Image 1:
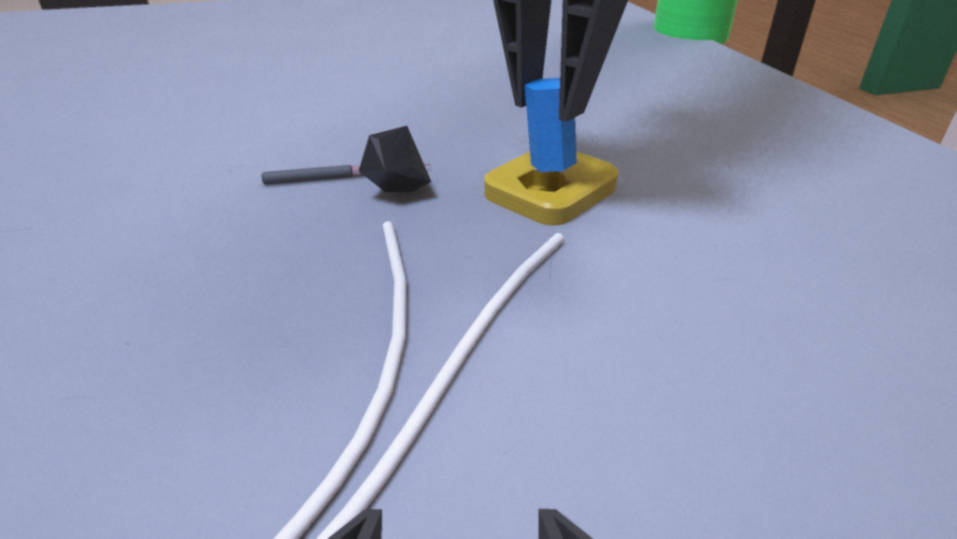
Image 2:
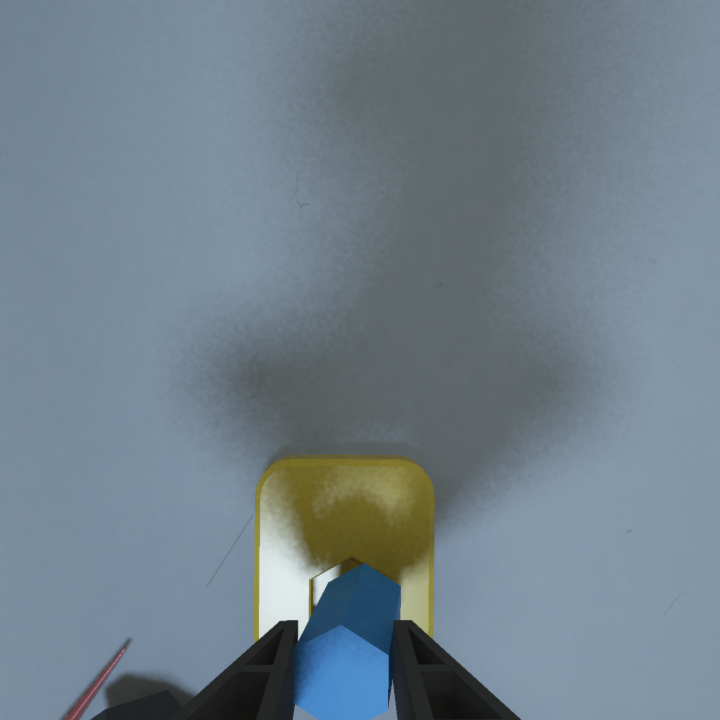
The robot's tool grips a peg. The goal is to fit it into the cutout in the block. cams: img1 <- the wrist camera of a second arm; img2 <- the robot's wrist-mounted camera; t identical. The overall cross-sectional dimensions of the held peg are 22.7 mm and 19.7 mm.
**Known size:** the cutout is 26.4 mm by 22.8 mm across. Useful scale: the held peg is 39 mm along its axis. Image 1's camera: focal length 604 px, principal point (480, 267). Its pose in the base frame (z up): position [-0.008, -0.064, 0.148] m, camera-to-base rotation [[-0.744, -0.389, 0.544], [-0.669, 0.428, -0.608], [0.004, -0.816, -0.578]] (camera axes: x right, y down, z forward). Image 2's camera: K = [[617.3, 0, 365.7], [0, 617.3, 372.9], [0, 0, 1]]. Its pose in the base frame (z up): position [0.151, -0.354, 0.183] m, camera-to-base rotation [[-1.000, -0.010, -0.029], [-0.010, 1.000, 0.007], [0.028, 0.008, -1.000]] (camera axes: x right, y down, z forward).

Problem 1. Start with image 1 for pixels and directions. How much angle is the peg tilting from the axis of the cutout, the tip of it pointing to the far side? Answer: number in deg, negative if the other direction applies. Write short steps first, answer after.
If it were straight, the peg would be seen about 65° from end-on
It's seen about 69° from end-on
Its back end leans 69 - 65 = 4° to the far side, so its tip points to the near side
=> -4
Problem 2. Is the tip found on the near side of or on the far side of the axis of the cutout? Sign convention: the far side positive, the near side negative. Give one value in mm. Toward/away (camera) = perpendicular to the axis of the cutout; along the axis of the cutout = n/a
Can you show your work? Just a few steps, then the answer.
Image 1: tip at (553, 163), cutout at (543, 179)
Image 2: tip at (364, 605), cutout at (351, 604)
Let g be the gap along the axis, d the offset away from image 1's camera, and s the offset to the right in image 1
s ≈ 4.4 mm
In image 1 it looks 7.9 mm out along the axis: 0.89 g + 0.45 d = 7.9
In image 2 it looks 0.3 mm out along the axis: 0.36 g - 0.78 d - 0.52 s = 0.3
Solving: g = 8.6 mm, d = 0.6 mm
=> 0.6
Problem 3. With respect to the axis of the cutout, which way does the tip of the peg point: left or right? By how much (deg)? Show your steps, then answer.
Tip at (553, 163)
30 mm back along its center line: (550, 102)
If it were straight, that would be at (558, 104)
The difference has a component of 8.4 px left
At about 2.17 px/mm, that's 8.4 / 2.17 = 3.9 mm
Its back end leans asin(3.9 / 30) = 7° that way, so its tip points right
=> 7 degrees right
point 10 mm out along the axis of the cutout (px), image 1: (544, 161)
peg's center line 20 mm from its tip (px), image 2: (353, 638)
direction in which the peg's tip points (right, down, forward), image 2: [0.12, -0.02, 0.99]
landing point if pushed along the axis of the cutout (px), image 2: (363, 593)
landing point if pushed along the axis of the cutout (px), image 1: (552, 179)
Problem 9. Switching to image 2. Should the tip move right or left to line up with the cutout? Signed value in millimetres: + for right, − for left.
-3.4
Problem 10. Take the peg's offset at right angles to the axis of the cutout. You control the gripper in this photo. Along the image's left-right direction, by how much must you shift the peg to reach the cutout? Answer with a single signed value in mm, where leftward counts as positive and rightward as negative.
+3.4 mm
